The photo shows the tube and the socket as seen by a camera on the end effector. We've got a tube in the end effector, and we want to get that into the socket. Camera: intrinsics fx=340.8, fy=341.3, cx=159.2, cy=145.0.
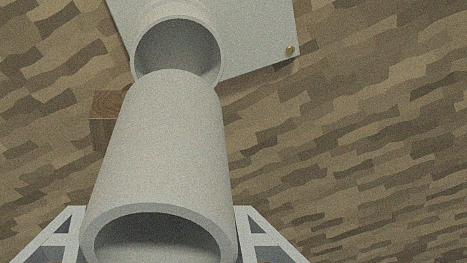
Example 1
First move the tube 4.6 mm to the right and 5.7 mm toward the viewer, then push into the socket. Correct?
Not yet. Tilt the tube's rear end 5.2 deg to the right and 3.2 deg toward the viewer, pivoting on its tip. Then make that move, and guide it straight in.

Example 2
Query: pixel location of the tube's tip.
[171, 115]

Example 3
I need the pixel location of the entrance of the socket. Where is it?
[177, 63]

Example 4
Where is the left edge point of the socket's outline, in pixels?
[134, 68]

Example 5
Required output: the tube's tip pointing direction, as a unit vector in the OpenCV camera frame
[0.08, -0.60, 0.80]

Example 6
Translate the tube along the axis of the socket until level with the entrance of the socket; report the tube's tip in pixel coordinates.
[169, 75]

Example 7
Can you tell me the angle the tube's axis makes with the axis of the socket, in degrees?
6.1 deg
